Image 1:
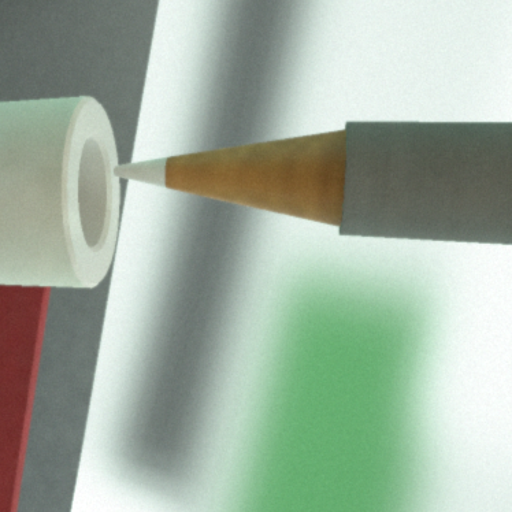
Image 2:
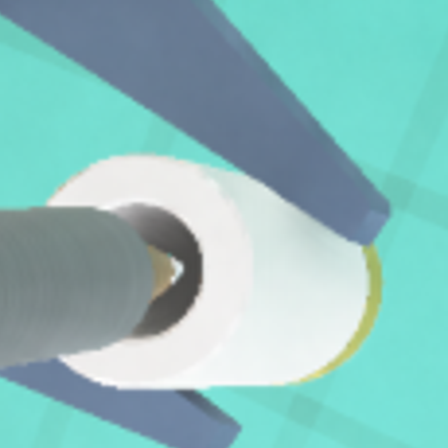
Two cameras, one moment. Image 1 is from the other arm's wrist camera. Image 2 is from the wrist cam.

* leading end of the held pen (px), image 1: (114, 170)
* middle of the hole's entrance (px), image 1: (96, 192)
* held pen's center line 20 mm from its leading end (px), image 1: (332, 177)
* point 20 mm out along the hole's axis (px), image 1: (319, 189)
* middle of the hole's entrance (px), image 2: (133, 270)
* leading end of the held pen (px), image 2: (176, 269)
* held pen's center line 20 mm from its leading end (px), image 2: (85, 278)
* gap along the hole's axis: 1.0 mm
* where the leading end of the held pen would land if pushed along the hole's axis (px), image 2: (181, 269)
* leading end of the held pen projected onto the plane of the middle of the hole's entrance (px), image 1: (104, 171)

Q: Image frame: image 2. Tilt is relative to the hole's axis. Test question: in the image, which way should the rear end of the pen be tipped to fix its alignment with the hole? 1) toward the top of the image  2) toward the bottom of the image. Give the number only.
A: 1

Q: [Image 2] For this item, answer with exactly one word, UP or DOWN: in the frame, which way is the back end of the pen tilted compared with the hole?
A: DOWN

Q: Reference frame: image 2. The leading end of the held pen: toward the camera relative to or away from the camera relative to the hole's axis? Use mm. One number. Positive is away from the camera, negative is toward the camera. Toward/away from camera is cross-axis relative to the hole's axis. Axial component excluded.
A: -3.8

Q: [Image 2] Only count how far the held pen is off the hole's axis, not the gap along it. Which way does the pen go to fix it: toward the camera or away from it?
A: Away from the camera, 3.8 mm.
